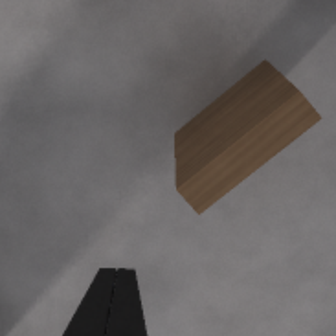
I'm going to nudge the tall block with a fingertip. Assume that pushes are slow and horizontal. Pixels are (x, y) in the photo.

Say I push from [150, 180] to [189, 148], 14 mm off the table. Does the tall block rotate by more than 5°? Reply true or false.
false
